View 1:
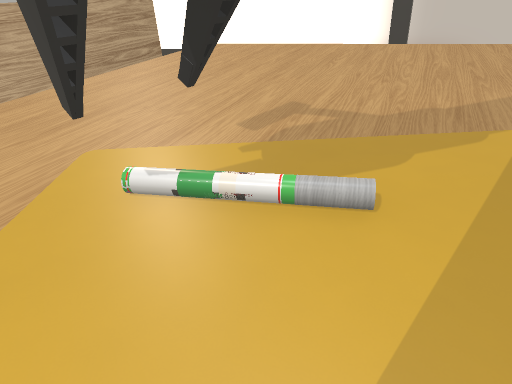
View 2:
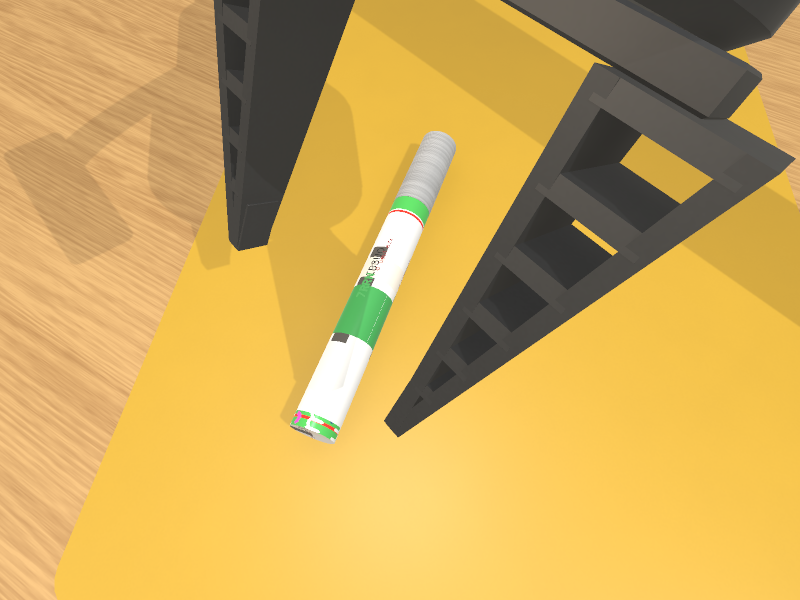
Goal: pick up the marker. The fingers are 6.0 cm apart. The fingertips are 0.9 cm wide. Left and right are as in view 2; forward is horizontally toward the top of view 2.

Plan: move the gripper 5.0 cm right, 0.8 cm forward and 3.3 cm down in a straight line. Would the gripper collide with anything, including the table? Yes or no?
No
